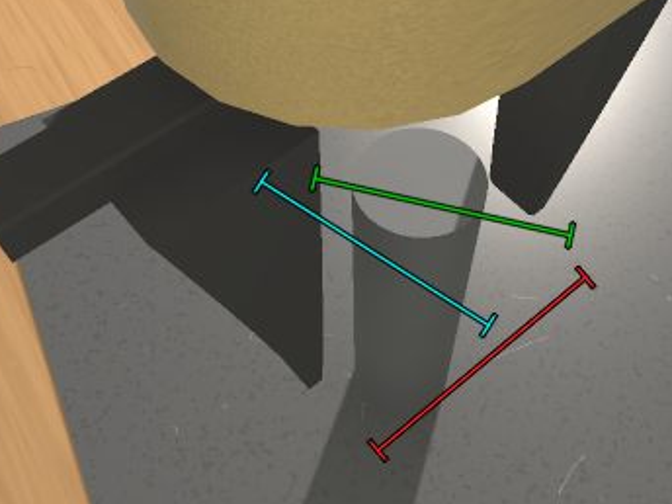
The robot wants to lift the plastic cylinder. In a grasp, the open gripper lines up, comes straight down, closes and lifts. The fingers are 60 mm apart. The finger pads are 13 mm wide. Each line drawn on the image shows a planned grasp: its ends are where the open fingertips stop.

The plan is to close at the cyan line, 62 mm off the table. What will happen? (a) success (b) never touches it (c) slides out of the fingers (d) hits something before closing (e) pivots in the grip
a
